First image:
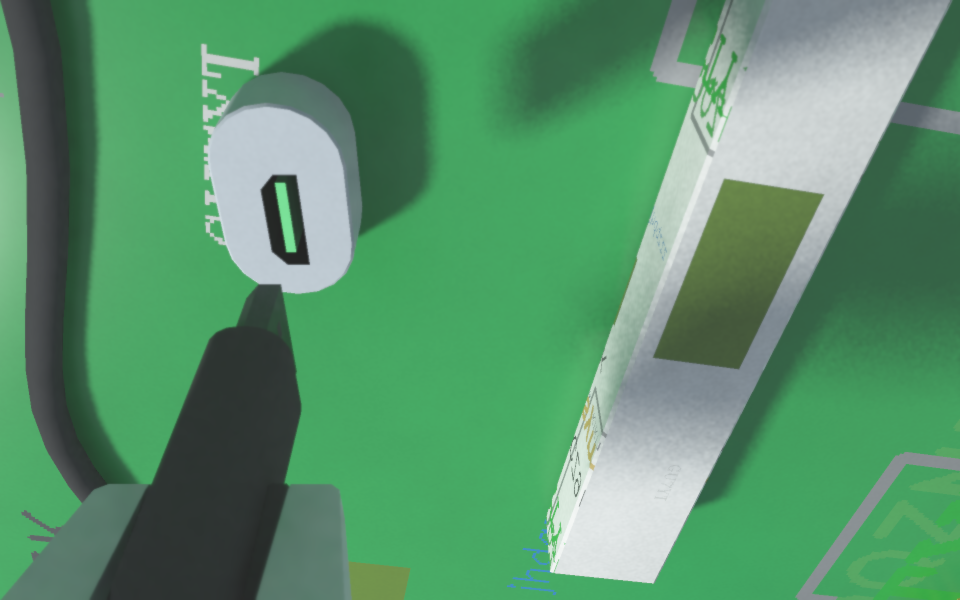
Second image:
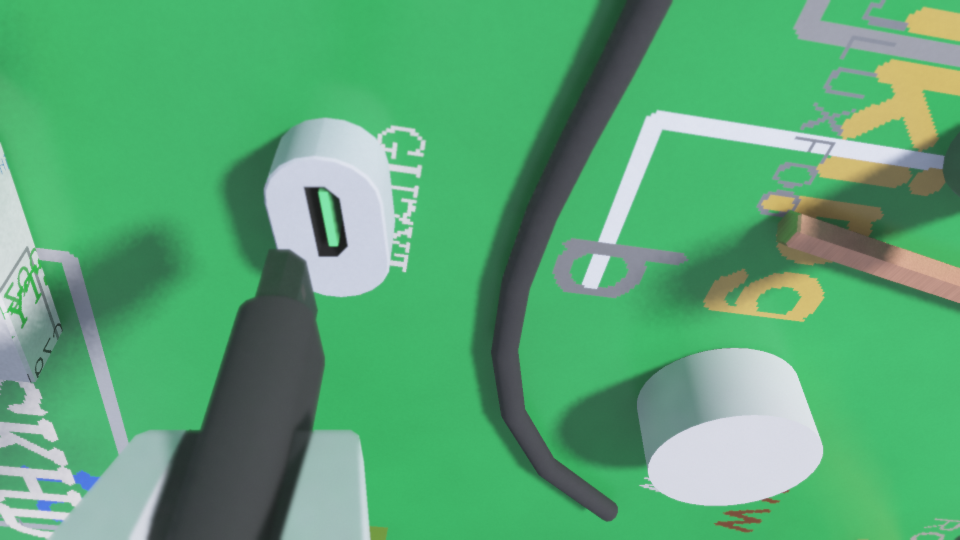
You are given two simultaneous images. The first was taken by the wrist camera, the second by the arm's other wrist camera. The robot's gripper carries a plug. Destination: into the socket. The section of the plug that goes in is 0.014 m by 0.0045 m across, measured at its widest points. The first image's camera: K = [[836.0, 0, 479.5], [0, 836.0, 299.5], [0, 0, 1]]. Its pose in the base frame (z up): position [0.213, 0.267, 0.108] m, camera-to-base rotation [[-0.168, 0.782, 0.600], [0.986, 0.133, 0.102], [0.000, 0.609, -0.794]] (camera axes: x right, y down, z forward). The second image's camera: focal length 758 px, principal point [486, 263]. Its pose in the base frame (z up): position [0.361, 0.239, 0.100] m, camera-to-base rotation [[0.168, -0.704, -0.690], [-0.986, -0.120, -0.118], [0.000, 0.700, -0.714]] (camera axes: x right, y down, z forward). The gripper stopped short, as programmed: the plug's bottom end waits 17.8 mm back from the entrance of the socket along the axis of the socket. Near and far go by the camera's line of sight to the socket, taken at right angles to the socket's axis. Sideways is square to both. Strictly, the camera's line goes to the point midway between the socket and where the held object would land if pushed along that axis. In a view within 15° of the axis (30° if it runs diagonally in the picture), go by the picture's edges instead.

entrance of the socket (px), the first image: [284, 221]
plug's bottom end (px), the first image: [271, 328]
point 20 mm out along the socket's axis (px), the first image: [253, 311]
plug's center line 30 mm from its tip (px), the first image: [209, 527]
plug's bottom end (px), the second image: [296, 285]
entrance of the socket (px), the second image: [327, 223]
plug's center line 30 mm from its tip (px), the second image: [246, 485]
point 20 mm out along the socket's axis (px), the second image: [306, 319]
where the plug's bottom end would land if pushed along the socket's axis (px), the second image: [316, 201]
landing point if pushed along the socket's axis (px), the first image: [296, 248]

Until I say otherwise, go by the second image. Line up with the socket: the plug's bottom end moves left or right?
right

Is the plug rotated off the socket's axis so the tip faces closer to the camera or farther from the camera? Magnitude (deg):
0°

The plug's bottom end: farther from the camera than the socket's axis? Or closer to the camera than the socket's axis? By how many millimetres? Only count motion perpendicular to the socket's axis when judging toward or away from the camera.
closer, 4 mm
